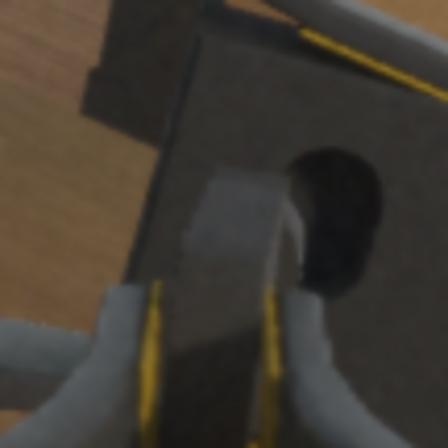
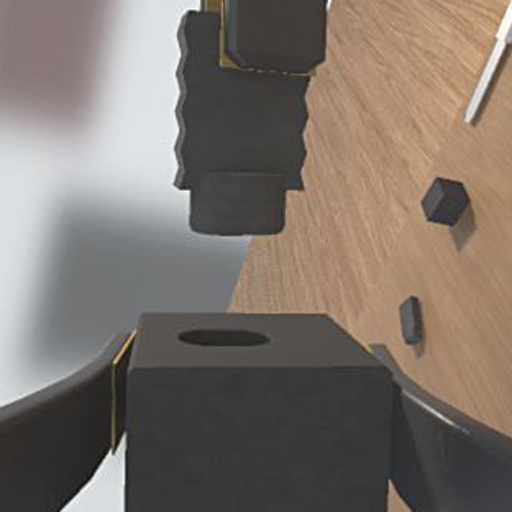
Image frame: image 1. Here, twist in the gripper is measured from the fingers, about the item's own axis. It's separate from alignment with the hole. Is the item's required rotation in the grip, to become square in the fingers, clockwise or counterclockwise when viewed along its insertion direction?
Counterclockwise
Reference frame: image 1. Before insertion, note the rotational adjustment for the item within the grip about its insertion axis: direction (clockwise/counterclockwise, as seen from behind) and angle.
Counterclockwise, 6°
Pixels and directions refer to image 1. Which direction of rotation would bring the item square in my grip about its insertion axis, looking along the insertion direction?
Counterclockwise
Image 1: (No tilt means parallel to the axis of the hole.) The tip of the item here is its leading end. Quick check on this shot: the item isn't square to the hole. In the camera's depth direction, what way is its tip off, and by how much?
Away from the camera, 2°
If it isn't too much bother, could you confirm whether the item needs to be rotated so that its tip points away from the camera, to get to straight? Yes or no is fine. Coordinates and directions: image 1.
No
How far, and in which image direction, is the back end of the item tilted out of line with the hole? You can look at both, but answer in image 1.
5° to the left
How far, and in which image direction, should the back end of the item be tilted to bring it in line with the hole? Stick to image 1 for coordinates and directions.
5° to the right
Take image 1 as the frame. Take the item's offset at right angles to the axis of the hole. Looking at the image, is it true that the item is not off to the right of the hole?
Yes
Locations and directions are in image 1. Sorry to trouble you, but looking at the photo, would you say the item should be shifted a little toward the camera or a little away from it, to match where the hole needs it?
away
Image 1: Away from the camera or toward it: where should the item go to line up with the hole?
Away from it
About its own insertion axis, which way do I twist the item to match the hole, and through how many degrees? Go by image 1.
Clockwise, through 9 degrees.
